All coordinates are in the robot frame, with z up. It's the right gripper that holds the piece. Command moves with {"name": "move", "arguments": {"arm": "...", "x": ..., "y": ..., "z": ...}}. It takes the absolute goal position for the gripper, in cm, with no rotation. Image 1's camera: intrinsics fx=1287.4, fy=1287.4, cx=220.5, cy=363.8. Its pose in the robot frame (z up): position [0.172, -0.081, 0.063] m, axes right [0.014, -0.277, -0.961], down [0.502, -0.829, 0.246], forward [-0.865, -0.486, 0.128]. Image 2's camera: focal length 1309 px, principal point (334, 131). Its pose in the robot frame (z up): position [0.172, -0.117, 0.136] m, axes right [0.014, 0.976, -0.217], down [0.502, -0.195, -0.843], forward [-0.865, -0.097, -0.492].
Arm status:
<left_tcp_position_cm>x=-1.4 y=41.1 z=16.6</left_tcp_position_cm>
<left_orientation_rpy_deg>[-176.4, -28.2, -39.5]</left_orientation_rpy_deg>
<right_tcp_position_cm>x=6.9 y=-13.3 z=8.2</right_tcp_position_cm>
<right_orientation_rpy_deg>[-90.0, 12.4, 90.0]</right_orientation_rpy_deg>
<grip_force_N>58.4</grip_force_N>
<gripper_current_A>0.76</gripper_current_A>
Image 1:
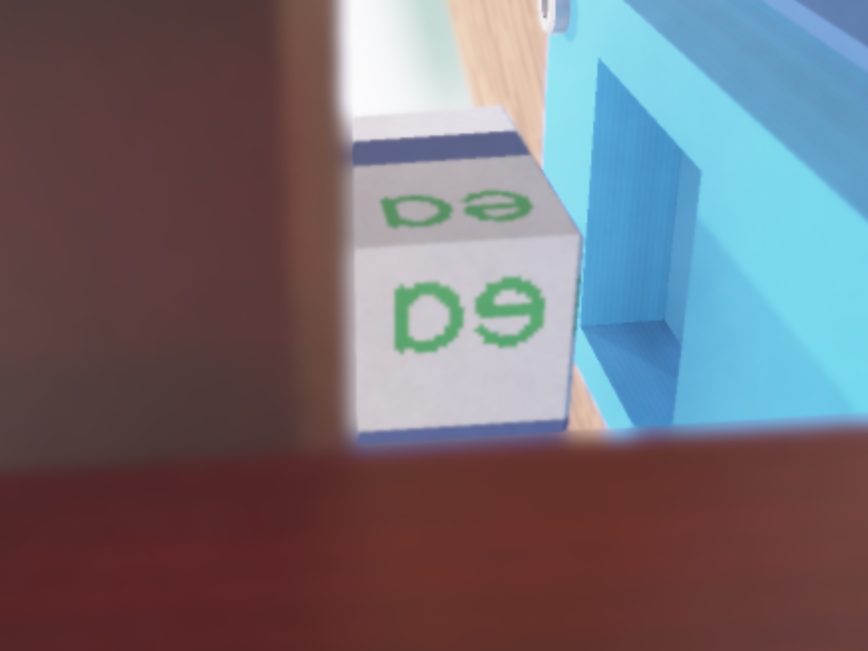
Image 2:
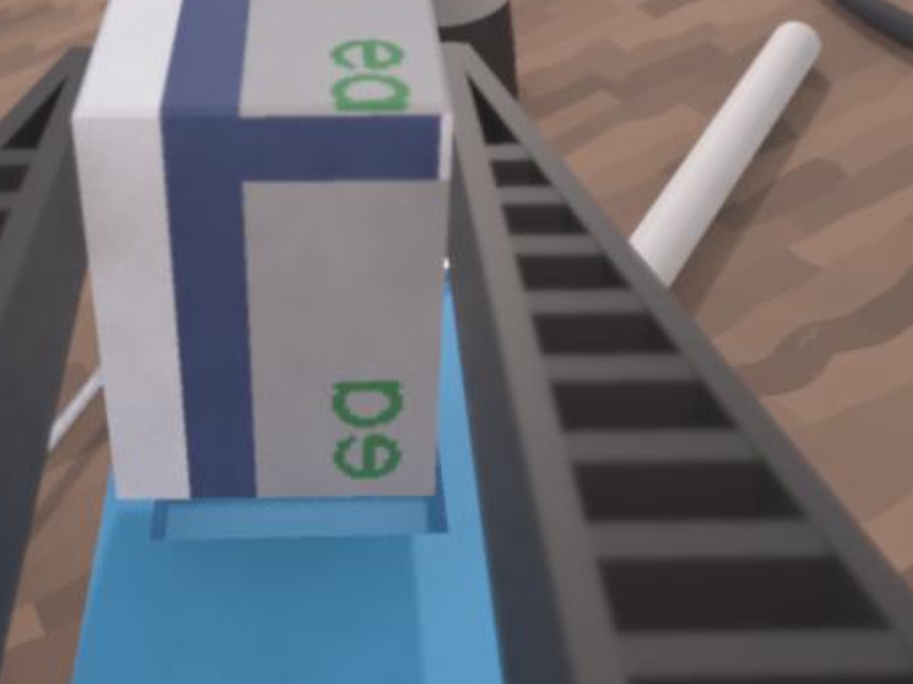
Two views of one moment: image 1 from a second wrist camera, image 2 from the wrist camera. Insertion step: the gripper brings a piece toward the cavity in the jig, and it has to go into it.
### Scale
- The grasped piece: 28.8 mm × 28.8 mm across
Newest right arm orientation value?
[-90.0, 12.4, 90.0]
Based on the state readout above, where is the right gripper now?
x=6.9 y=-13.3 z=8.2
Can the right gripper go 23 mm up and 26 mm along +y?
{"name": "move", "arguments": {"arm": "right", "x": 6.9, "y": -10.7, "z": 10.5}}
